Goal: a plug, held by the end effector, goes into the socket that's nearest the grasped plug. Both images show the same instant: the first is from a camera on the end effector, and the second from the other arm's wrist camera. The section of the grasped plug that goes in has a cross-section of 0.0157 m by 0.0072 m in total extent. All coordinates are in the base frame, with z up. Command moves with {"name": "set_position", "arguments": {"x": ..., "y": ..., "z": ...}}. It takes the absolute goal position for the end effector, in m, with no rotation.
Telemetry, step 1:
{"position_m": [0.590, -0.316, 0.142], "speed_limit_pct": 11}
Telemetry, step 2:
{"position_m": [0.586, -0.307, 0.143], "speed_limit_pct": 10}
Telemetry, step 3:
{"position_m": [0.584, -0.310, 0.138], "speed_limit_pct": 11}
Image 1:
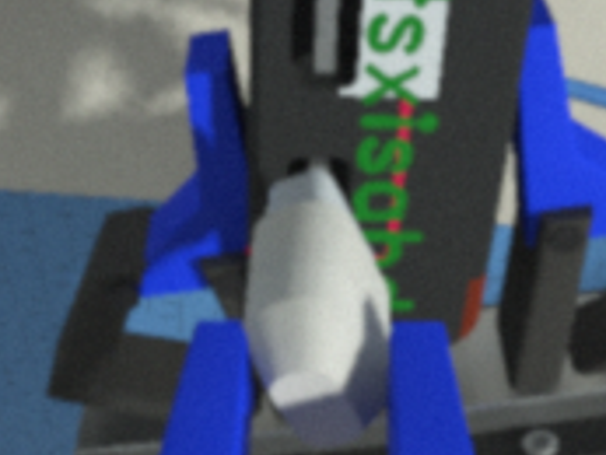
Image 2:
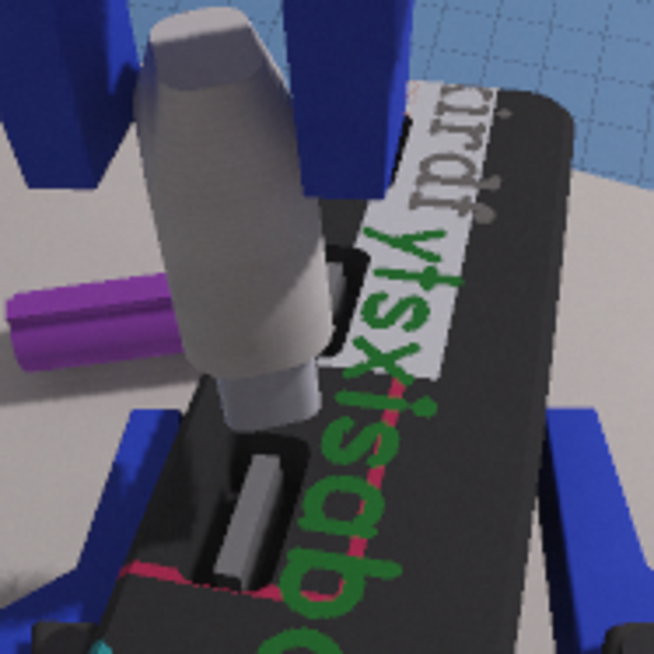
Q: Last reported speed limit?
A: 11%

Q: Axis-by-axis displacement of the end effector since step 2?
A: [-0.002, -0.003, -0.005]

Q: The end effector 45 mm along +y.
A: {"name": "set_position", "arguments": {"x": 0.584, "y": -0.265, "z": 0.138}}
